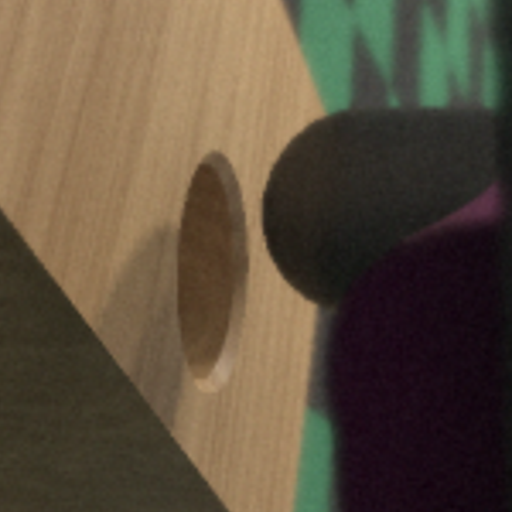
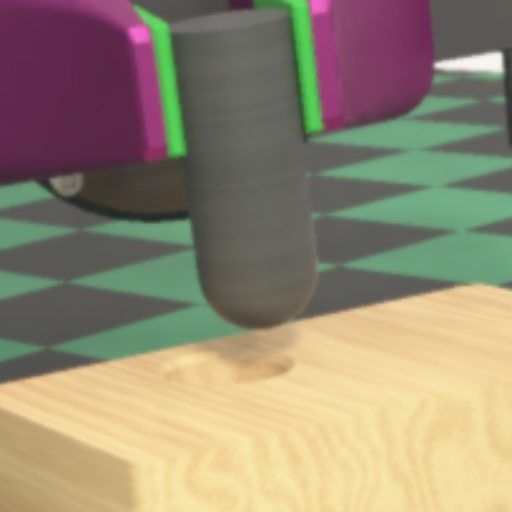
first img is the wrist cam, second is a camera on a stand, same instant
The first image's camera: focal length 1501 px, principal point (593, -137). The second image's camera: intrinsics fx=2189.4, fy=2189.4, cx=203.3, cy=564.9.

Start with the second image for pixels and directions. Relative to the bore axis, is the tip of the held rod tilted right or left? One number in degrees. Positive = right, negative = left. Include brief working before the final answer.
Tip at (264, 327)
30 mm back along its center line: (235, 97)
If it were straight, that would be at (252, 95)
The difference has a component of 16.9 px left
At about 7.93 px/mm, that's 16.9 / 7.93 = 2.1 mm
Its rear end leans asin(2.1 / 30) = 4° that way, so its tip points right
Answer: 4
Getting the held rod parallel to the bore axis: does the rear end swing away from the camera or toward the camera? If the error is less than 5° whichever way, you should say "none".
none
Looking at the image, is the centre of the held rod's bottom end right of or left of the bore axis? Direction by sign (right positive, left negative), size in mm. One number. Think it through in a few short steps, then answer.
Tip at (264, 327), bore at (225, 367)
Gap along the axis ≈ 4.9 mm
Pushed straight in, it lands at (266, 363)
Its miss has a component of 41.4 px right
Scale that way ≈ 7.61 px/mm
Offset = 41.4 / 7.61 = 5.4 mm
Answer: 5.4
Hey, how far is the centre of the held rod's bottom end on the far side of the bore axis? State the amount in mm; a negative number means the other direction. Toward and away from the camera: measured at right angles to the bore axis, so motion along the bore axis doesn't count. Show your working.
The second image: tip at (264, 327), bore at (225, 367)
The first image: tip at (265, 209), bore at (215, 269)
Let g be the gap along the axis, d the offset away from the second image's camera, and s the offset to the right in the second image
s ≈ 5.4 mm
In the second image it looks 4.9 mm out along the axis: 0.97 g + 0.25 d = 4.9
In the first image it looks 3.6 mm out along the axis: 0.96 g - 0.26 d - 0.15 s = 3.6
Solving: g = 4.8 mm, d = 0.9 mm
Answer: 0.9
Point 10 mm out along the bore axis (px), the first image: (342, 263)
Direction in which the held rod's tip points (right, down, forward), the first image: [-1.00, 0.00, 0.00]
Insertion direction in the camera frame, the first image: [-1.00, 0.06, 0.05]
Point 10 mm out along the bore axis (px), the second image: (221, 292)
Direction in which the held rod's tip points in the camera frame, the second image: [0.13, 0.92, 0.36]
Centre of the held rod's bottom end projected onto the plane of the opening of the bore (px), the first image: (202, 212)
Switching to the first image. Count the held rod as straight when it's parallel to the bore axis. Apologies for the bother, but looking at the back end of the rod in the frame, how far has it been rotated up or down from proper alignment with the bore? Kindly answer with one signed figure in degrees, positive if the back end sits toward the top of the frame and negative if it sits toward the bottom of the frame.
-3°
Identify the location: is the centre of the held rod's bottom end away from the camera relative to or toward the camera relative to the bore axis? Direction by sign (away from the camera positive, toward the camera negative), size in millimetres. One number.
-3.4
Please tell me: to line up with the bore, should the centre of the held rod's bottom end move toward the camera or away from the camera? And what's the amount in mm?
Away, 3.4 mm
